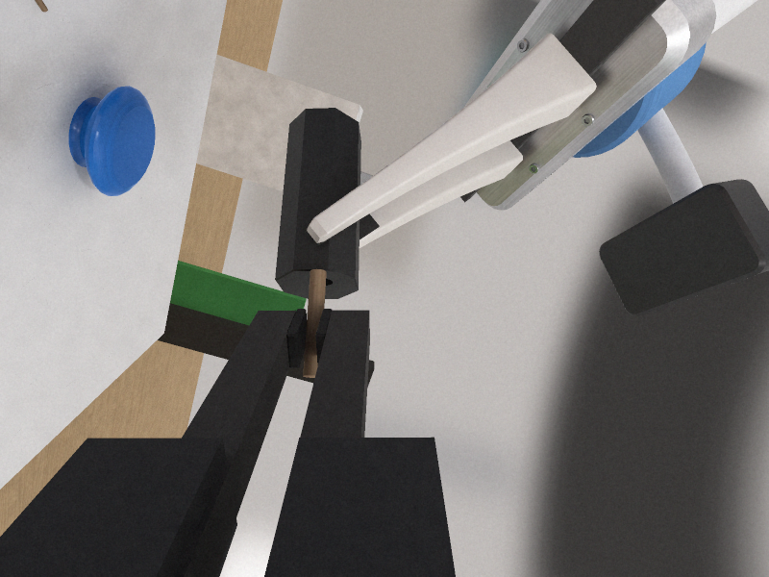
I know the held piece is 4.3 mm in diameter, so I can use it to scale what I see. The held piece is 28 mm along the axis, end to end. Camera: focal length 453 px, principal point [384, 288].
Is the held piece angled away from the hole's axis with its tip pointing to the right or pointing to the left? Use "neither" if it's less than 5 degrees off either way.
neither
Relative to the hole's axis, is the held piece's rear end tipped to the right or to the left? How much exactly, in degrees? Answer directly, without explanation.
0 degrees
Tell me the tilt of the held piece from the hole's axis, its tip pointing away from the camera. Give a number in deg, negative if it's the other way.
-2
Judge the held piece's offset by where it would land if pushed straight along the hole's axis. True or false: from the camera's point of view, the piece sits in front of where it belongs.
True
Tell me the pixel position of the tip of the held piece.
[318, 271]
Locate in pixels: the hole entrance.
[323, 282]
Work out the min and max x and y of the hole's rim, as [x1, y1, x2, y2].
[313, 278, 332, 285]
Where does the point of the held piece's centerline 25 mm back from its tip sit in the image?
[312, 364]
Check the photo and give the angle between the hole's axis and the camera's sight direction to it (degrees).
68 degrees
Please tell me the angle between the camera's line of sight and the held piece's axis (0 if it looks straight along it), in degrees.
69 degrees
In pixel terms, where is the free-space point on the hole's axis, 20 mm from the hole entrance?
[319, 349]
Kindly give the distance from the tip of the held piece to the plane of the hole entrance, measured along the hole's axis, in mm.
1.2 mm
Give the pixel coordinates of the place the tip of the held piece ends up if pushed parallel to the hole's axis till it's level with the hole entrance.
[318, 267]
